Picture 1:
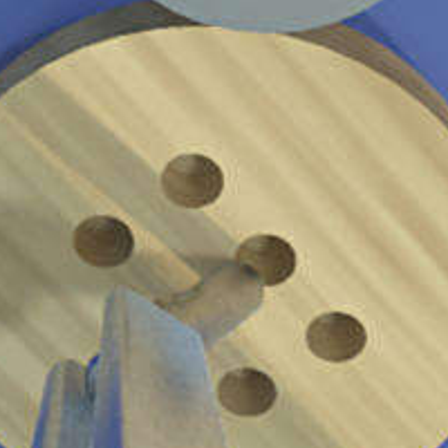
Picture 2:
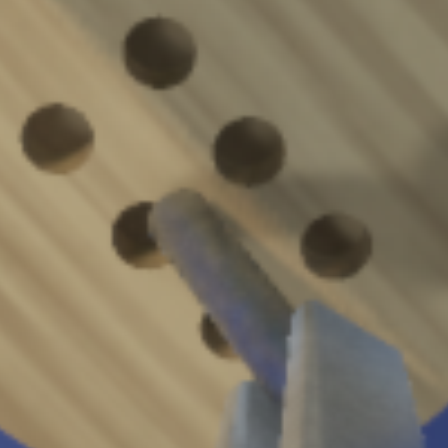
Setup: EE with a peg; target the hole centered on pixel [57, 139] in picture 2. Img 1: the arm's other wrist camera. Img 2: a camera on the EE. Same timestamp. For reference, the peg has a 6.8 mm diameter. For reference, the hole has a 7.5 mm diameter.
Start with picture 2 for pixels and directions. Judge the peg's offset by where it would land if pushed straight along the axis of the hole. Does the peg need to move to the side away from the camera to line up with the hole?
No
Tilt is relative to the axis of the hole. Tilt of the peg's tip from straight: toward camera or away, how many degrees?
Toward, 13°
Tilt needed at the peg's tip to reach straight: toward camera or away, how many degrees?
Away, 13°
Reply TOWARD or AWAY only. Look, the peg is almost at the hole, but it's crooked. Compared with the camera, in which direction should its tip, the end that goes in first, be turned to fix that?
AWAY
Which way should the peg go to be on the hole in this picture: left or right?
left
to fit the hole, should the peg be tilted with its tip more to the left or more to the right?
right
